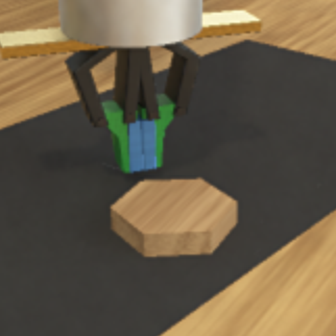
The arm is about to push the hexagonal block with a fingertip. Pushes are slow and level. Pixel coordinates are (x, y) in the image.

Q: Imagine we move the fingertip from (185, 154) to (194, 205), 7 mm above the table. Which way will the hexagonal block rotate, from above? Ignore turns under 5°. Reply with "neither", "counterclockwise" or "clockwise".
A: clockwise

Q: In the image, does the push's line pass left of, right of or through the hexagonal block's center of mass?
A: Right of it

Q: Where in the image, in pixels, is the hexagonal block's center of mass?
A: (174, 215)
